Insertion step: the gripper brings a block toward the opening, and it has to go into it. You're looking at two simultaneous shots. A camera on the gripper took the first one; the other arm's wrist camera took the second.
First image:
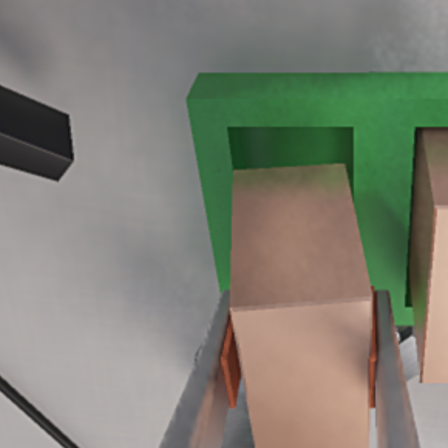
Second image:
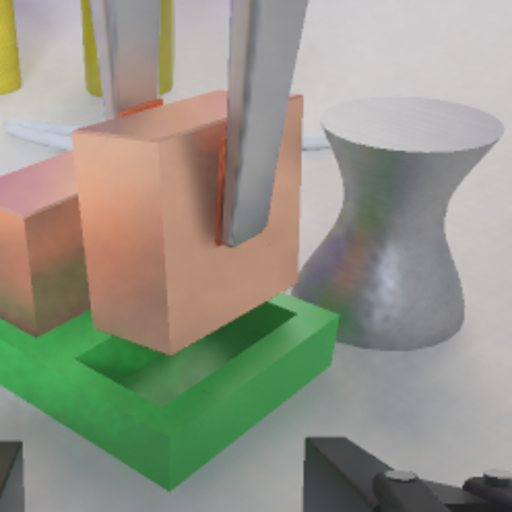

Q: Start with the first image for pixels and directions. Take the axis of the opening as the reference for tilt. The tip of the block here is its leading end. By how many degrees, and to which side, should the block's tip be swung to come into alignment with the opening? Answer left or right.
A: 7.5 degrees, right
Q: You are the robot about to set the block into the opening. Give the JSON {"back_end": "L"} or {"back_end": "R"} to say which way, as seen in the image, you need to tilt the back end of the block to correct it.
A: {"back_end": "L"}
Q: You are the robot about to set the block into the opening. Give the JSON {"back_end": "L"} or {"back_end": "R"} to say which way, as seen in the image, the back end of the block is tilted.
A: {"back_end": "R"}
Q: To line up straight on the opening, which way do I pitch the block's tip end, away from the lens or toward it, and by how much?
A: Away from the lens, 1.6°
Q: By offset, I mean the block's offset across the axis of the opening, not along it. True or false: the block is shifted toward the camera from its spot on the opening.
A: False
